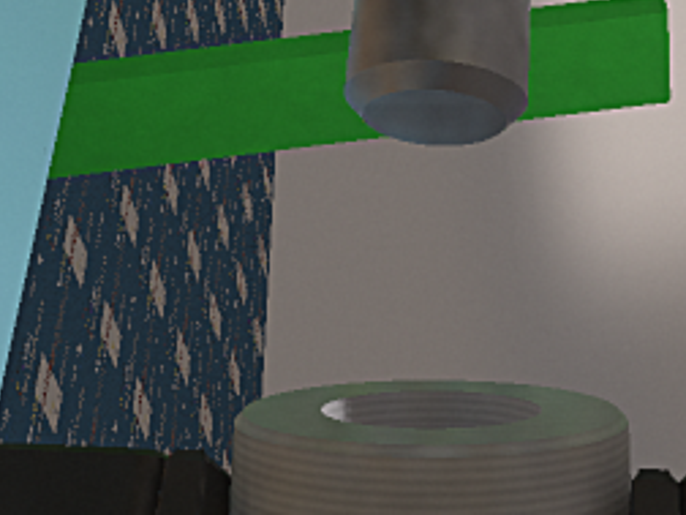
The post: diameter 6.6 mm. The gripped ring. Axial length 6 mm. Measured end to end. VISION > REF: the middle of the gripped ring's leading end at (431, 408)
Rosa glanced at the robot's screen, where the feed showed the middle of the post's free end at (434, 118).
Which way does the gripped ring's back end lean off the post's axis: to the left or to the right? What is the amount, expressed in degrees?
3° right
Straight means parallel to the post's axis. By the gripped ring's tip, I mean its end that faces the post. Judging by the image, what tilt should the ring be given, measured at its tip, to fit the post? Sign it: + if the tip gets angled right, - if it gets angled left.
3°
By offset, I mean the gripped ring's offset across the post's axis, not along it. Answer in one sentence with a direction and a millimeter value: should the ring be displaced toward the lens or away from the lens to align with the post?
It should be displaced 6.9 mm toward the lens.
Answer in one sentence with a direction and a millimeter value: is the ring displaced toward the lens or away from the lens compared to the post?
It is displaced 6.9 mm away from the lens.
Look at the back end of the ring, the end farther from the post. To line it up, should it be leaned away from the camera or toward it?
Toward it
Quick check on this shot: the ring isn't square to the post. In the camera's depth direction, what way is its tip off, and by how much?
Toward the camera, 20°
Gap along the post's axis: 0.0078 m
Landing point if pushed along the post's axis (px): (445, 187)
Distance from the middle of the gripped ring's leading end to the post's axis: 0.0069 m
